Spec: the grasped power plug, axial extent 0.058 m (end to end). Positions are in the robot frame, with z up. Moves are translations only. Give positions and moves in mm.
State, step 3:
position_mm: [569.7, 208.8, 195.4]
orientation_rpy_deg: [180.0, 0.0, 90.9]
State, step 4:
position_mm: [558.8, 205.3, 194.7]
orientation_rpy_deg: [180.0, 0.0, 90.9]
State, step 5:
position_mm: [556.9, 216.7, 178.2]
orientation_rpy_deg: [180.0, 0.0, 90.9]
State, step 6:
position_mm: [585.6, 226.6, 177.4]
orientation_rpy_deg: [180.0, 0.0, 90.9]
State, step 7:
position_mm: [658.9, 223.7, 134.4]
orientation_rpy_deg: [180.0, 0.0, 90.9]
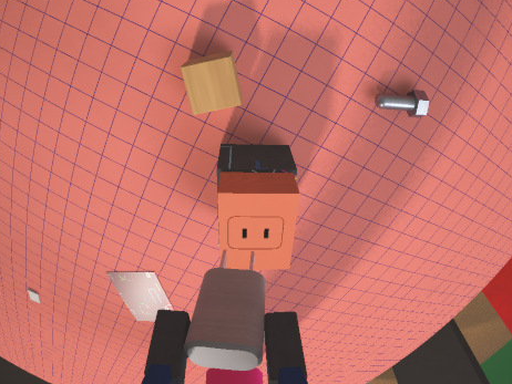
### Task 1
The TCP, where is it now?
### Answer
[658.9, 223.7, 134.4]
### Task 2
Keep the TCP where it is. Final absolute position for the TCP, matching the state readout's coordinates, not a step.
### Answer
[658.9, 223.7, 134.4]
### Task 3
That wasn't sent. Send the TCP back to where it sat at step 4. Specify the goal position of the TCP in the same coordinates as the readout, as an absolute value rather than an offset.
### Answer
[558.8, 205.3, 194.7]
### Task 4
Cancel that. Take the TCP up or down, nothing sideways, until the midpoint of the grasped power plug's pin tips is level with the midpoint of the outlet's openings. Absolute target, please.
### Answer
[658.9, 223.7, 99.5]
